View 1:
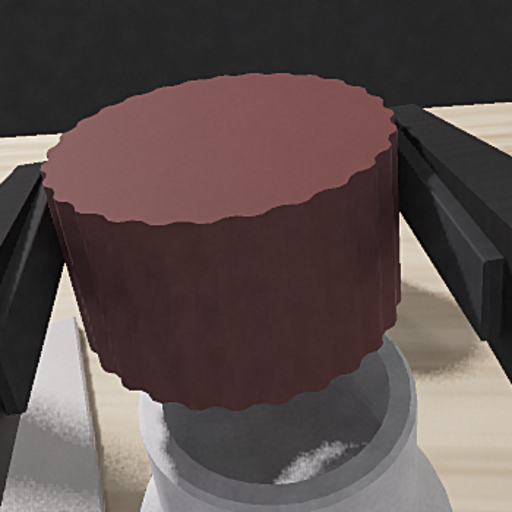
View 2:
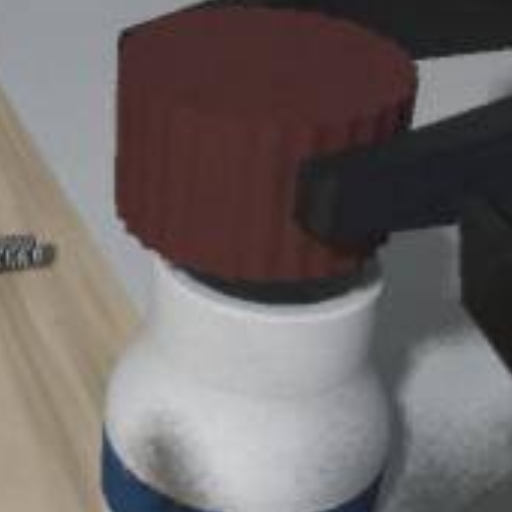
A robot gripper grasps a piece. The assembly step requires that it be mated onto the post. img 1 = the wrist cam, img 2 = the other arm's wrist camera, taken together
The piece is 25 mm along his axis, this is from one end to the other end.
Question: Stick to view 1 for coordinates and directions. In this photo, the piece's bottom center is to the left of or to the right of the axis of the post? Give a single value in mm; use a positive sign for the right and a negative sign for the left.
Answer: -2.8

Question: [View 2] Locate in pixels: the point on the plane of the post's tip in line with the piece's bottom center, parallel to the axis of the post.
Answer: [245, 270]

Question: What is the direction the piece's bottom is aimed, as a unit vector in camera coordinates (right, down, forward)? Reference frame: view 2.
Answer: [-0.04, 0.83, 0.56]

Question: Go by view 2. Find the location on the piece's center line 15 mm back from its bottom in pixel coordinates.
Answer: [262, 119]

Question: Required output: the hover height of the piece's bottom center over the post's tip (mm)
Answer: 11.8

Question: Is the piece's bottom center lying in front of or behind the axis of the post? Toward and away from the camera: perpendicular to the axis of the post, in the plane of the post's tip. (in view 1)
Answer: Behind

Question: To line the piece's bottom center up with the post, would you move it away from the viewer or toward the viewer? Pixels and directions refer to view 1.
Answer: Toward

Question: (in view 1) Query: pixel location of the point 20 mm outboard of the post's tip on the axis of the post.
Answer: [258, 269]

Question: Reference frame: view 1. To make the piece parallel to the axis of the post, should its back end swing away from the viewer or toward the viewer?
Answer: Toward

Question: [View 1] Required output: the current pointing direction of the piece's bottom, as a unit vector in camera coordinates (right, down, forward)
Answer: [0.14, 0.89, 0.43]

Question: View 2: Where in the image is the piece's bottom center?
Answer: [253, 206]

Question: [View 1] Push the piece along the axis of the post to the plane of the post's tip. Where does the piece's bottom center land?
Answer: [249, 352]

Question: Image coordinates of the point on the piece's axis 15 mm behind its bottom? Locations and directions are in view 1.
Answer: [226, 199]

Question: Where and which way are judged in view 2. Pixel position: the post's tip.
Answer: [269, 254]

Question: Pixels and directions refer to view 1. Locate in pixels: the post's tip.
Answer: [273, 382]

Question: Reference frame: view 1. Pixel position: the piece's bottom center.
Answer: [240, 290]

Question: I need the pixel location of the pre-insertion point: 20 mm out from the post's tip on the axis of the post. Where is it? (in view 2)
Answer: [284, 145]
